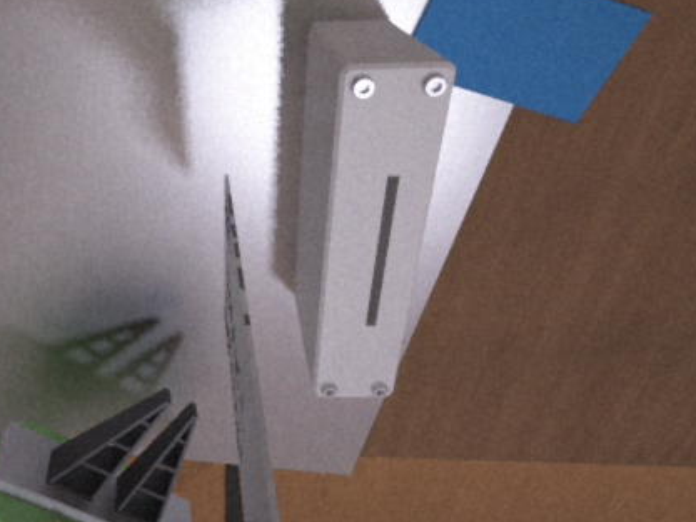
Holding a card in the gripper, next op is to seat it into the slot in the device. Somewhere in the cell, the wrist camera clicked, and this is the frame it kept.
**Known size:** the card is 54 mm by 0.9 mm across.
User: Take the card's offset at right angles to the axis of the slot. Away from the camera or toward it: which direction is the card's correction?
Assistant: Away from the camera.
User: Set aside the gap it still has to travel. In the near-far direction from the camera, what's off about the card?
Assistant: It's too near the camera.
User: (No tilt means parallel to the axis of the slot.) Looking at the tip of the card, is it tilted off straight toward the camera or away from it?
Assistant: Toward
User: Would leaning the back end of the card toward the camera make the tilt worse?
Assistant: No
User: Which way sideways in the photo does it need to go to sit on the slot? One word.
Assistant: right
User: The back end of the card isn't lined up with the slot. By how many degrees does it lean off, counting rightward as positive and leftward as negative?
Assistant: +2.9°
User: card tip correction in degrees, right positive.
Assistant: 2.9
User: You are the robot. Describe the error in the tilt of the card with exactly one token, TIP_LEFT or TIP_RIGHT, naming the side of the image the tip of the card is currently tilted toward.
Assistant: TIP_LEFT
